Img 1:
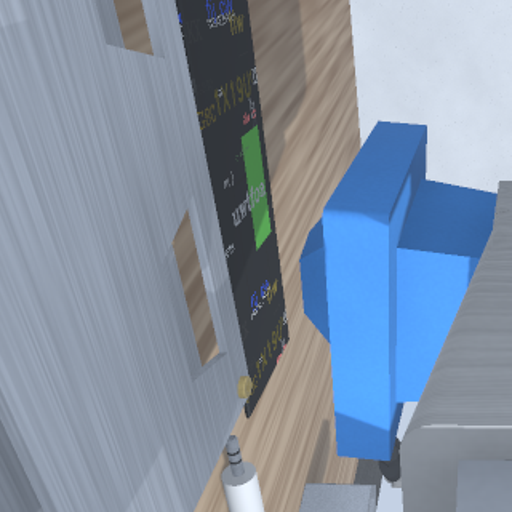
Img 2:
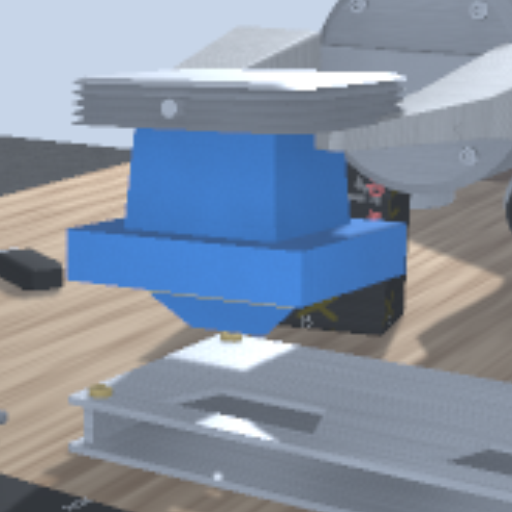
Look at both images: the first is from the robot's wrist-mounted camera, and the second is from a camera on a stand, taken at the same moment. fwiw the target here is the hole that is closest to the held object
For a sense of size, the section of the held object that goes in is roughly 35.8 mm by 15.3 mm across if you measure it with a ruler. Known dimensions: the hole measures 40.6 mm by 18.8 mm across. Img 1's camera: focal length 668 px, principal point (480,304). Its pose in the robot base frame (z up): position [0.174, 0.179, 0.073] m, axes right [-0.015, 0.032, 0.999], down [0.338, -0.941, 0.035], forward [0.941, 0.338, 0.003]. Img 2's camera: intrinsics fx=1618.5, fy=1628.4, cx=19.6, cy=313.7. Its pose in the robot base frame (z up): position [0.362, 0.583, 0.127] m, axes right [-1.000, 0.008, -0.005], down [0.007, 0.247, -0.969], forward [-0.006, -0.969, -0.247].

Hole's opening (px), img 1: (196,301)
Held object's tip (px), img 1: (306,277)
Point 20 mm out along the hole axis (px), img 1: (291,304)
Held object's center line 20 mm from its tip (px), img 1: (396,285)
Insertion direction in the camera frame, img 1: [-1.00, -0.03, 0.00]
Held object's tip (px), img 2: (235,328)
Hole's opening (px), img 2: (252,406)
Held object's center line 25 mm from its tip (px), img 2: (237,216)
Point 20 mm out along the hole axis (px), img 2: (255,322)
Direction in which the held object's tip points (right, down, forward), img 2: [0.01, 0.98, 0.19]
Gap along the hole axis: 20.9 mm
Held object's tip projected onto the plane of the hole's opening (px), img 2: (233,418)
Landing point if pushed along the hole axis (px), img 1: (212,274)
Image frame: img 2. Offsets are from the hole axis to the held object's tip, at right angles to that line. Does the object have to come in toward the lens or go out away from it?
out
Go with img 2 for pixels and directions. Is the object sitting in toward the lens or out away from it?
in
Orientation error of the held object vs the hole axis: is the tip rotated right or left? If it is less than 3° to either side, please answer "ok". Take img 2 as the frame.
ok
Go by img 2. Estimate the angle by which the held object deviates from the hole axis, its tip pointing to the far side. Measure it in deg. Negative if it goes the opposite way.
-3
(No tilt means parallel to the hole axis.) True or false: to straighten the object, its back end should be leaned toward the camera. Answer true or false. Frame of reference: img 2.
true
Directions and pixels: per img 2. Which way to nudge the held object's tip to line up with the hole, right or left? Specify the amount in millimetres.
4.4 mm right
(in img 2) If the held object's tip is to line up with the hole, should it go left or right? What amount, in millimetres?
4.4 mm right
